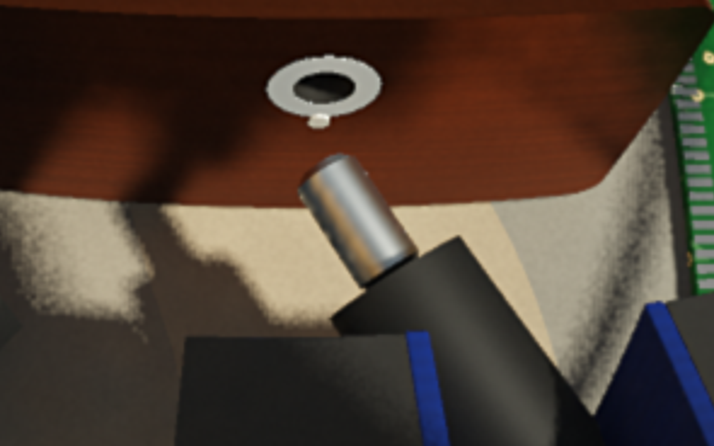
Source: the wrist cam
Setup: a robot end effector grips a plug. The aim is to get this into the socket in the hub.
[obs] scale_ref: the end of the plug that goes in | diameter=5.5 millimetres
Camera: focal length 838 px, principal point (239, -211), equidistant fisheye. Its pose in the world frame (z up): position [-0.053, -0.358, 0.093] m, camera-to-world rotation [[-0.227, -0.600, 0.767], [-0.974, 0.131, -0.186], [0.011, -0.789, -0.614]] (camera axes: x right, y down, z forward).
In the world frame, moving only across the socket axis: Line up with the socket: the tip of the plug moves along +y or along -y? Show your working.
Move right ≈ 0.5 mm, along [-0.25, -0.96, 0.11]
Move to the far side ≈ 2.8 mm, along [-0.03, -0.11, -0.99]
y: 0.5 × -0.96 + 2.8 × -0.11 = -0.8 mm
So: -y

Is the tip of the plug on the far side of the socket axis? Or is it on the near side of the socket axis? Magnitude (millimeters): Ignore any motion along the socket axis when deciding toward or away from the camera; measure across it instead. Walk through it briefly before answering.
Leading end at (321, 167), socket at (324, 88)
Gap along the axis ≈ 9.4 mm
Pushed straight in, it lands at (317, 72)
Its miss has a component of 16.4 px to the near side
Scale that way ≈ 5.94 px/mm
Offset = 16.4 / 5.94 = 2.8 mm
So: 2.8 mm to the near side

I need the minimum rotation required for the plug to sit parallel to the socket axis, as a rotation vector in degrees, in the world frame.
[2, 6, -30]

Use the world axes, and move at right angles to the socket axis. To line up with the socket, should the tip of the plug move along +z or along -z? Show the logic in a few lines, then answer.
Move right ≈ 0.5 mm, along [-0.25, -0.96, 0.11]
Move to the far side ≈ 2.8 mm, along [-0.03, -0.11, -0.99]
z: 0.5 × 0.11 + 2.8 × -0.99 = -2.7 mm
So: -z

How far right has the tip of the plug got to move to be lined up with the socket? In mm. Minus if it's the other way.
0.5

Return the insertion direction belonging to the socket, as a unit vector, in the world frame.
[0.97, -0.25, 0.00]

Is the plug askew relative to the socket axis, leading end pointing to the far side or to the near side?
near side

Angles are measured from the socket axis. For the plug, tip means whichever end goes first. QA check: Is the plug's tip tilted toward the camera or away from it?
The tip is tilted 11° toward the camera.

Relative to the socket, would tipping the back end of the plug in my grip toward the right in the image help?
No
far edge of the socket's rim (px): (324, 104)
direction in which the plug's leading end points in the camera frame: [-0.48, -0.62, 0.62]
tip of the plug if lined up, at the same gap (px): (328, 181)
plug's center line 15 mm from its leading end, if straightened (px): (326, 344)
